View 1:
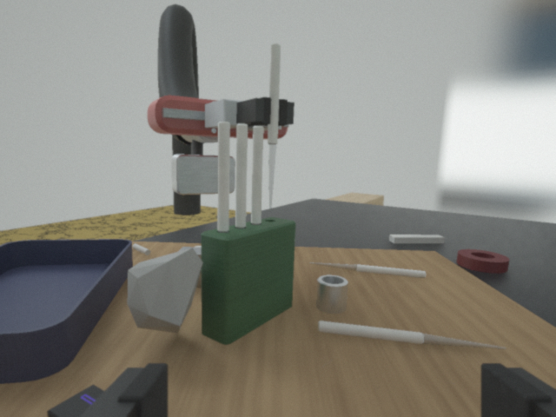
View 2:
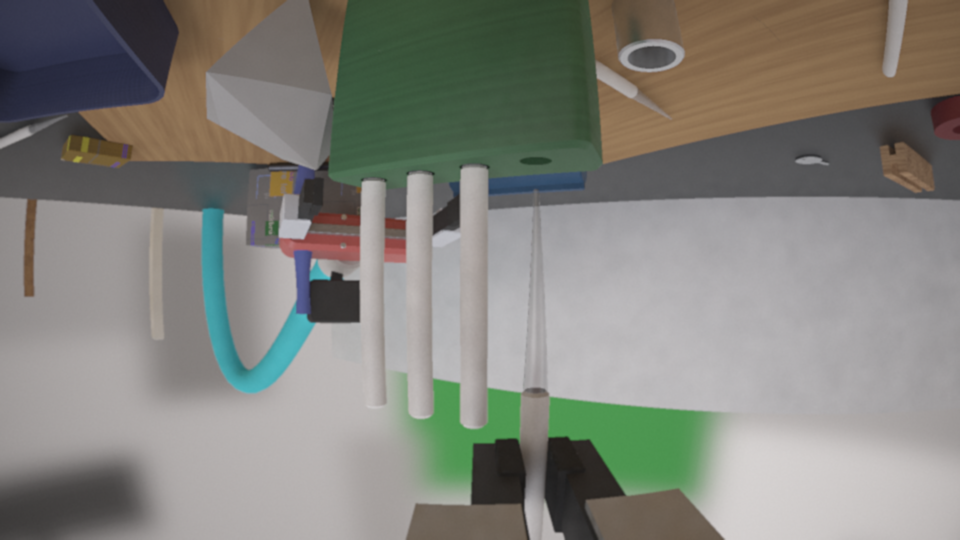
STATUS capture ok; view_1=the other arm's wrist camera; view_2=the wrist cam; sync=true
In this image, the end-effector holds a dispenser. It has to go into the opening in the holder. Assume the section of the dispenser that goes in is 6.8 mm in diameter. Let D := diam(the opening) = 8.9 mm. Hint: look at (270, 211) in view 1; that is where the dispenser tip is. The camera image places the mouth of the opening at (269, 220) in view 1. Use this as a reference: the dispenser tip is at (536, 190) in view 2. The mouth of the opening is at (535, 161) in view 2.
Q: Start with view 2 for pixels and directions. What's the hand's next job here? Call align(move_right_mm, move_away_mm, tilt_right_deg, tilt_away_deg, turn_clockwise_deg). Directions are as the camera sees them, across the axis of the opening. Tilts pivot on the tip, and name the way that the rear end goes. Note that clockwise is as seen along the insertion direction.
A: align(0.0, 0.0, 0, 0, 0)
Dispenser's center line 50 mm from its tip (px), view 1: (272, 149)
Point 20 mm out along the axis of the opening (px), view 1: (270, 196)
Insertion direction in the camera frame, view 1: [-0.03, 0.98, 0.17]
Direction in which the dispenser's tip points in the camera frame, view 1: [-0.04, 0.98, 0.17]
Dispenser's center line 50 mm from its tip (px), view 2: (535, 377)
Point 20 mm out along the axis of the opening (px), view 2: (536, 234)
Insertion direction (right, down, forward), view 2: [0.00, -1.00, 0.00]
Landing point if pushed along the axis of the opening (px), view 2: (535, 161)
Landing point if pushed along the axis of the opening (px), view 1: (269, 220)
